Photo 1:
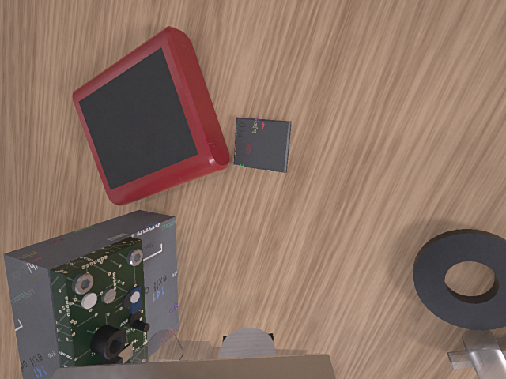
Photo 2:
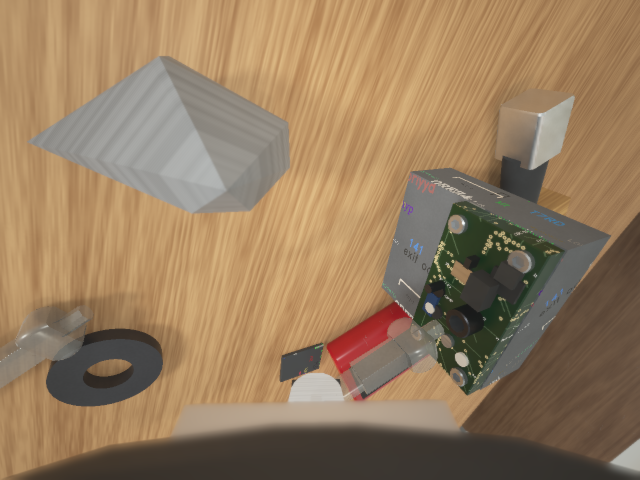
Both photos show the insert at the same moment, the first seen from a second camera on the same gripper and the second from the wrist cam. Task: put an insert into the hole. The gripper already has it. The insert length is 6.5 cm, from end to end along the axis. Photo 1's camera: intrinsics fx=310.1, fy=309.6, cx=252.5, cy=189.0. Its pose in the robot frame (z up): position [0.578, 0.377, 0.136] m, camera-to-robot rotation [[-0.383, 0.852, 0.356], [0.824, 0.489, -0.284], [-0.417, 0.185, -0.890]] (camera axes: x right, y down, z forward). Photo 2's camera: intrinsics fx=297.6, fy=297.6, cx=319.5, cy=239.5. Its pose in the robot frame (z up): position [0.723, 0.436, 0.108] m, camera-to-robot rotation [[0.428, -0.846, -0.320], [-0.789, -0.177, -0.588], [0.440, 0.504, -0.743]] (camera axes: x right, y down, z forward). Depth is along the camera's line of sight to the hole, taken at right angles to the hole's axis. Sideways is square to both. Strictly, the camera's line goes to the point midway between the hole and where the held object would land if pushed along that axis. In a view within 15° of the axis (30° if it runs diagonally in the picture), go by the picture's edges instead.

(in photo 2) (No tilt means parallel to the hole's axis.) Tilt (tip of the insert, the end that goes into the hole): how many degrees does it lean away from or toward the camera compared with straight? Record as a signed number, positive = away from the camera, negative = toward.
-17°
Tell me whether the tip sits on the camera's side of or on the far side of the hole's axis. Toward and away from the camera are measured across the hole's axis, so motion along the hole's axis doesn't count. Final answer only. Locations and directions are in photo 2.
camera's side
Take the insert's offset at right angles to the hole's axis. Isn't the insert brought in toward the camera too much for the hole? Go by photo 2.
Yes
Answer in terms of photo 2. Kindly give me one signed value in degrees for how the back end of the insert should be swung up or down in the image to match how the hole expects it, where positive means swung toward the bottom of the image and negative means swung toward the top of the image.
-9°
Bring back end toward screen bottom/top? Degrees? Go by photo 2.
Toward screen top, 9°
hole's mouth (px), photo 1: (116, 345)
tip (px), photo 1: (135, 356)
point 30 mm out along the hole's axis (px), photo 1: (183, 374)
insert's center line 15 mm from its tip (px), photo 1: (166, 357)
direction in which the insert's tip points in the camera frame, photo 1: [-0.87, 0.21, 0.45]
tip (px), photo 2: (438, 326)
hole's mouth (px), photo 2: (456, 323)
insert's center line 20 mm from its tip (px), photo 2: (389, 358)
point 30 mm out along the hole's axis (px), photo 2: (387, 351)
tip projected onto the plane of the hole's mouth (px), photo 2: (456, 319)
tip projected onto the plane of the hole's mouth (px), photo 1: (117, 348)
